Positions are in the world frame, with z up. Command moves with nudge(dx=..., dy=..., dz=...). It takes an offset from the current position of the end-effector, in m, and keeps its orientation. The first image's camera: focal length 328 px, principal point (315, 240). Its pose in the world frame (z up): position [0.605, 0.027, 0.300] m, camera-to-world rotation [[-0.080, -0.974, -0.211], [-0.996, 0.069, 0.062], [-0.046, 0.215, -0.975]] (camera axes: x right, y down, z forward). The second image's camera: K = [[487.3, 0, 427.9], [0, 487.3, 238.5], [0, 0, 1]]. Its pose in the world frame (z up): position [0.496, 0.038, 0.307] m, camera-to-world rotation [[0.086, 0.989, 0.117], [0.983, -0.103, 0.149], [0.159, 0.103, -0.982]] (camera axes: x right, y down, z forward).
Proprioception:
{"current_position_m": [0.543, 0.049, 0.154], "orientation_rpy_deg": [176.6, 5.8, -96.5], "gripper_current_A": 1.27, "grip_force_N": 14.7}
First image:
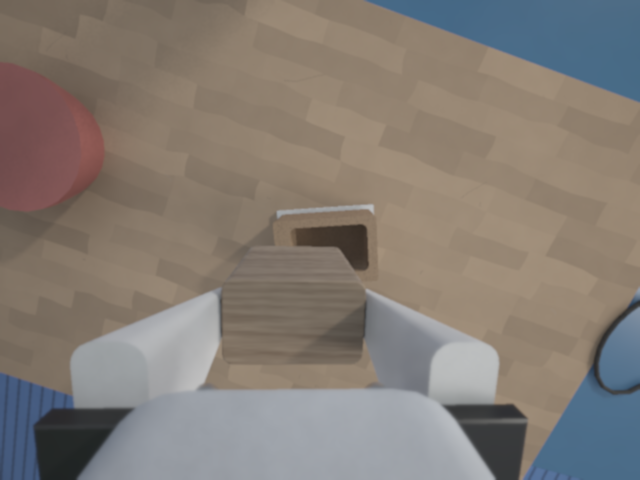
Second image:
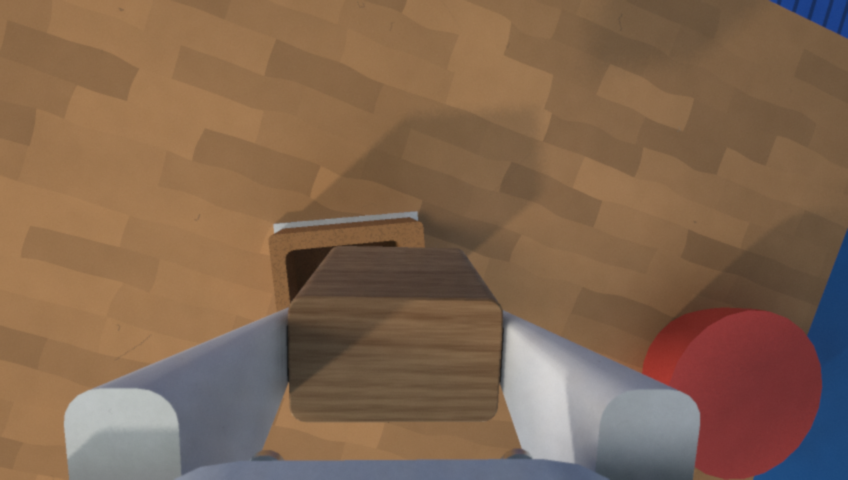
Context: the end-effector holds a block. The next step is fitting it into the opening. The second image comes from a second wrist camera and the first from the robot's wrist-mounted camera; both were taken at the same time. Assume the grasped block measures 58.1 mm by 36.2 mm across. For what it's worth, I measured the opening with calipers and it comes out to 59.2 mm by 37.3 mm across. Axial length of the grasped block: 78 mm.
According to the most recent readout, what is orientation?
[176.6, 5.8, -96.5]
